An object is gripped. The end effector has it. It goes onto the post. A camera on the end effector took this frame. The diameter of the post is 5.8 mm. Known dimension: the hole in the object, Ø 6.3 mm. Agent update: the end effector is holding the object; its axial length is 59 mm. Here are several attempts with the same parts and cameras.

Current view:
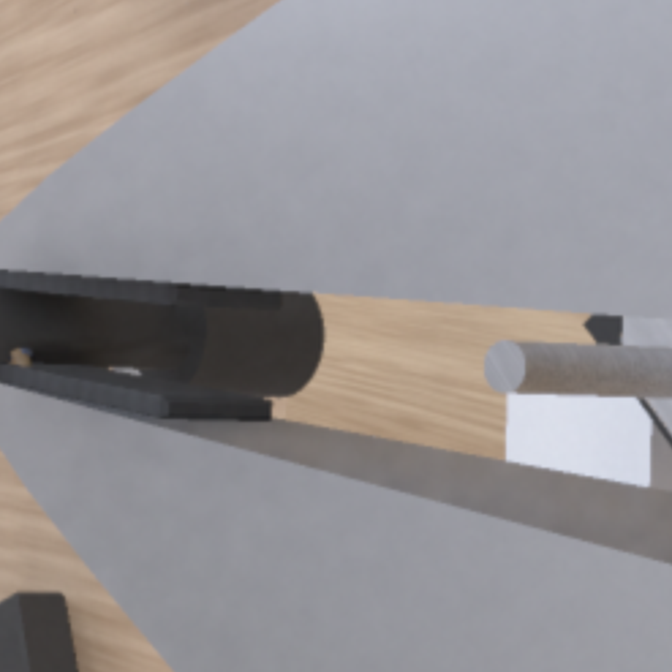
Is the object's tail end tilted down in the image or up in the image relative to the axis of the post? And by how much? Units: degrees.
0 degrees
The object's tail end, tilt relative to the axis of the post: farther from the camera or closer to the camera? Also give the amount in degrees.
3 degrees closer
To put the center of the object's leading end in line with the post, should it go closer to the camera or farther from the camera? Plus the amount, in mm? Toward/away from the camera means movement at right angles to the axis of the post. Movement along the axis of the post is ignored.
3.4 mm farther
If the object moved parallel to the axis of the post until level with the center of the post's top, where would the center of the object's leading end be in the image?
(530, 347)

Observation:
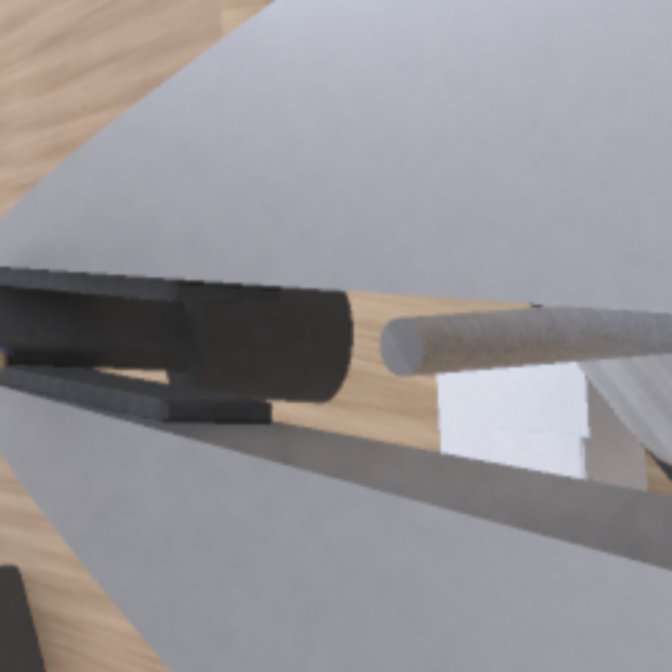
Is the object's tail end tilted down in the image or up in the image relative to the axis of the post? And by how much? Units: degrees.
7 degrees up
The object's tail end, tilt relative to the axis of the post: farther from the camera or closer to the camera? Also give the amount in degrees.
15 degrees farther
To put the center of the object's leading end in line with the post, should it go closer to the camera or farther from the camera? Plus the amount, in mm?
0.2 mm closer
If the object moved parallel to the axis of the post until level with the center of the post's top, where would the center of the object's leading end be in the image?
(397, 333)
